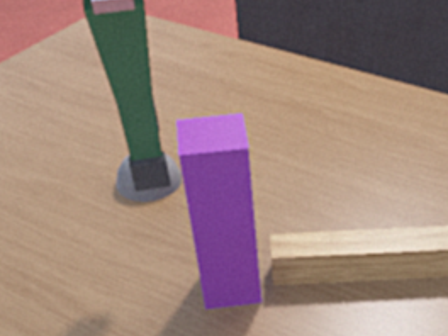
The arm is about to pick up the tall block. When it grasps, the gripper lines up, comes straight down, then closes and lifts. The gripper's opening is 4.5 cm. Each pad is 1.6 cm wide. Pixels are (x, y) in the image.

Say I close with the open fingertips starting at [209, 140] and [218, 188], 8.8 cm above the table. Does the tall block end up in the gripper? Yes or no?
Yes
